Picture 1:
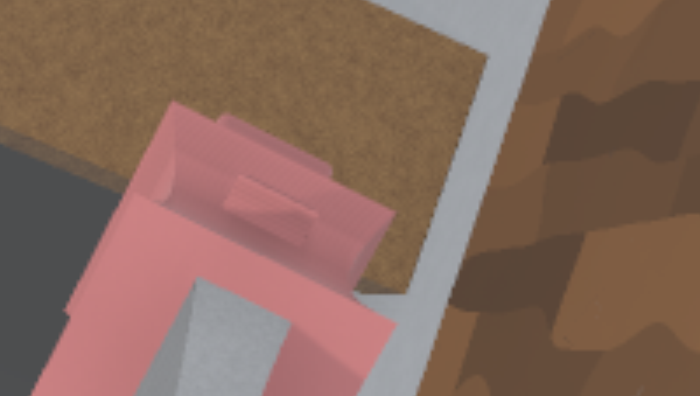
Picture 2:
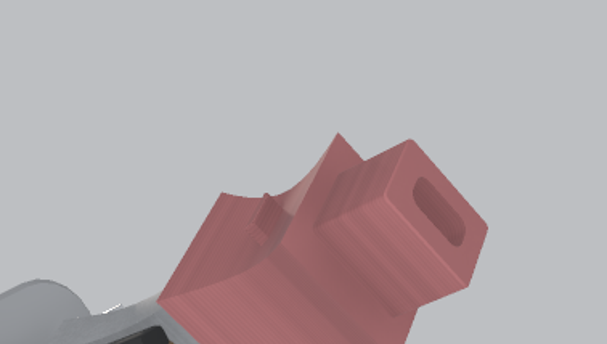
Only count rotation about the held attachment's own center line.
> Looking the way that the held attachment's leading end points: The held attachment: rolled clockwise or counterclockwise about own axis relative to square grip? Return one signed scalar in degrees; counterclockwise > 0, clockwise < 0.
-23.3
